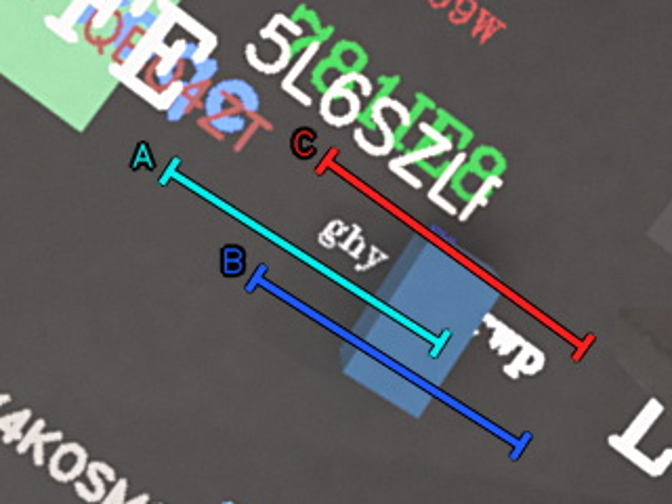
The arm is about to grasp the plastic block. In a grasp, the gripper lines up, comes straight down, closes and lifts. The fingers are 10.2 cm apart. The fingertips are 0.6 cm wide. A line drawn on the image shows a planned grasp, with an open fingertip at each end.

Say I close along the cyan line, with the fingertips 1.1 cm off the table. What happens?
A finger hits the plastic block on the way in.
